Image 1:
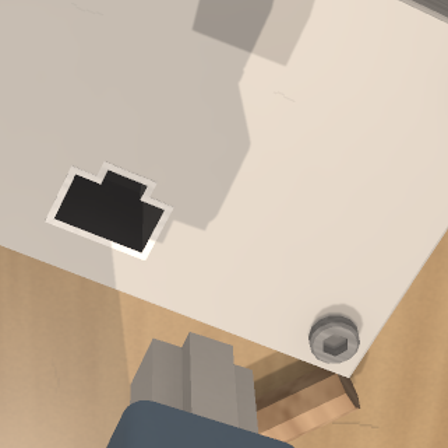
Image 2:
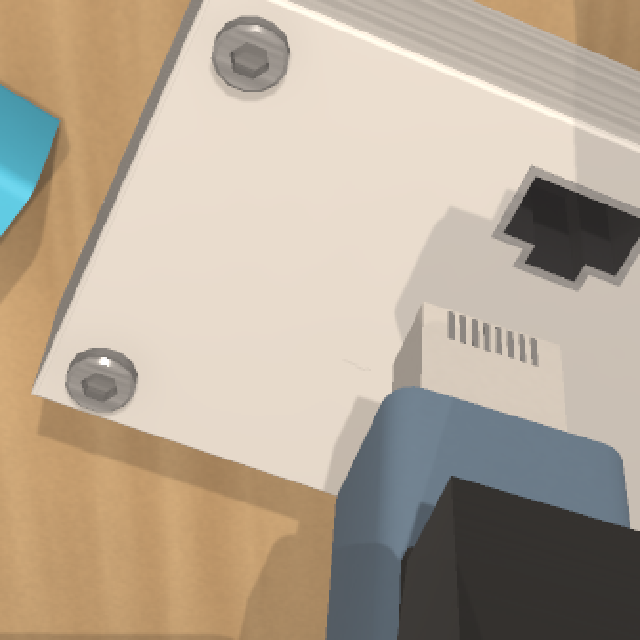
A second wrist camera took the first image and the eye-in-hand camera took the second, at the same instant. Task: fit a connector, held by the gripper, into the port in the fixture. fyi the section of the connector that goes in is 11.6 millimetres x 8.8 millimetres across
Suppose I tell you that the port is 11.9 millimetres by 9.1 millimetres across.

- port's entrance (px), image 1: (109,214)
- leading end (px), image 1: (191,375)
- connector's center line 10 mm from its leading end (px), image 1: (193,435)
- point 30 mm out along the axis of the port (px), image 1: (98,359)
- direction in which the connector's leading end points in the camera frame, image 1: [-0.05, -0.52, 0.85]
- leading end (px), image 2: (476,353)
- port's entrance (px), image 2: (576,227)
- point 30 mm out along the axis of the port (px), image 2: (599,433)
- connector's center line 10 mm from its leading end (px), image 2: (478,434)
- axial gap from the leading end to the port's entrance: 26 mm
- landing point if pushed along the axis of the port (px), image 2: (472,180)
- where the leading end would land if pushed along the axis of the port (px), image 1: (188,249)

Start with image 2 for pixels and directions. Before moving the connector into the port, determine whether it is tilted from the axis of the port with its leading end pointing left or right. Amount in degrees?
0 deg

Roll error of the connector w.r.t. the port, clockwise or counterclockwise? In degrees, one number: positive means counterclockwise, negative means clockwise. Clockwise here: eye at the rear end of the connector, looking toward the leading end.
3

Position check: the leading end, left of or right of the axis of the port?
left

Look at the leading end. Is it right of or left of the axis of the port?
left

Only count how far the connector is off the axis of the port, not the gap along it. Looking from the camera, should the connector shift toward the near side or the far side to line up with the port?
Far side
